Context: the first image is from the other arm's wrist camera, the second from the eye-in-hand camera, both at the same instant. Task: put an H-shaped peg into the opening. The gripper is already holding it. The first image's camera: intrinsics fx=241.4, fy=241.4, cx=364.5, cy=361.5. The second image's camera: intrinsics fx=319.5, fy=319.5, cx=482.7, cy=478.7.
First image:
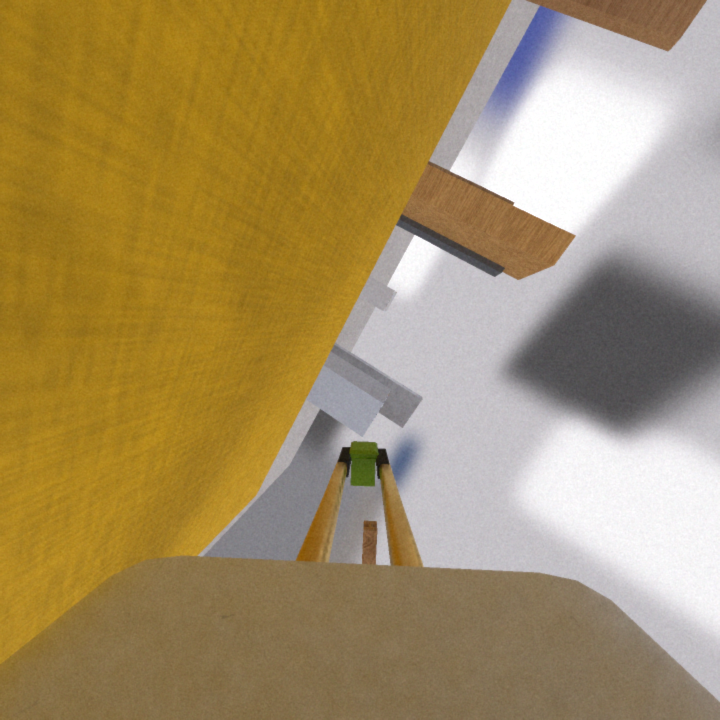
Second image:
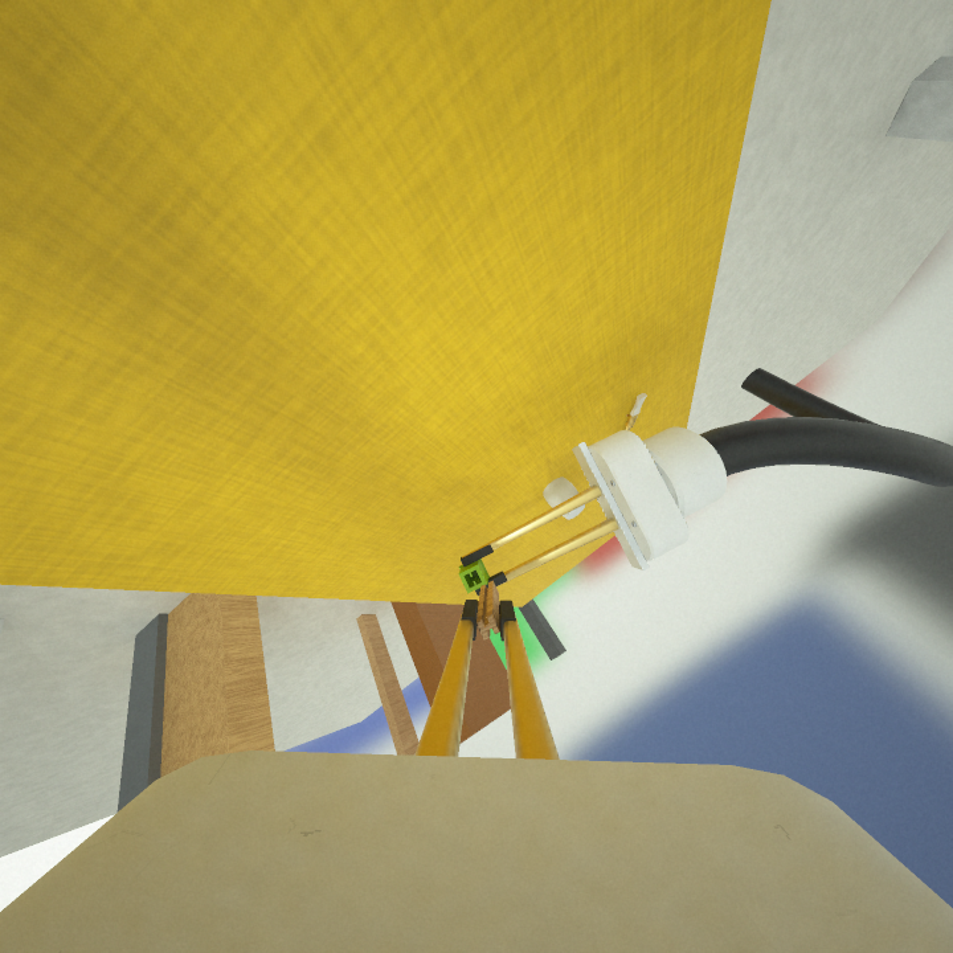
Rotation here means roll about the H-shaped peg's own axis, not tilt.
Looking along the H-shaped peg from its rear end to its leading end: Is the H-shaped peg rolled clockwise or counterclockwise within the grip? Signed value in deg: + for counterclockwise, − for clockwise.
27
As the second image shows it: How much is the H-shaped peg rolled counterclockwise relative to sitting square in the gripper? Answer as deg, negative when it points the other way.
27
